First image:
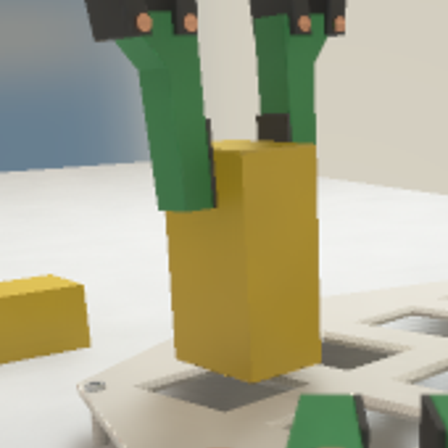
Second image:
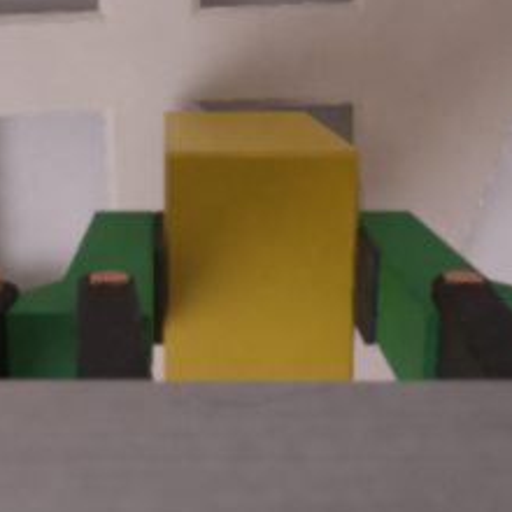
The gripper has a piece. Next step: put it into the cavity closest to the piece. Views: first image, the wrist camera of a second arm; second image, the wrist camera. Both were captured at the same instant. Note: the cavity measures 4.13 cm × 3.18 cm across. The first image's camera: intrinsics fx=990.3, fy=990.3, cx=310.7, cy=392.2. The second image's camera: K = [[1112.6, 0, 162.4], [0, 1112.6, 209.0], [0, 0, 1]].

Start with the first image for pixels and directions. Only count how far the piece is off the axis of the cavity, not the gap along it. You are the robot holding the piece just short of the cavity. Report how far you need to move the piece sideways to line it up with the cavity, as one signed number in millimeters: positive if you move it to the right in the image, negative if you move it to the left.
-9.0 mm
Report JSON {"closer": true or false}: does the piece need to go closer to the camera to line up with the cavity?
{"closer": true}
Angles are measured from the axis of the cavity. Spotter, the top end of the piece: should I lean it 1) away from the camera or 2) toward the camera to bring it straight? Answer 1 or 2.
1
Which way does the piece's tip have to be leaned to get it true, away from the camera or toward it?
Toward
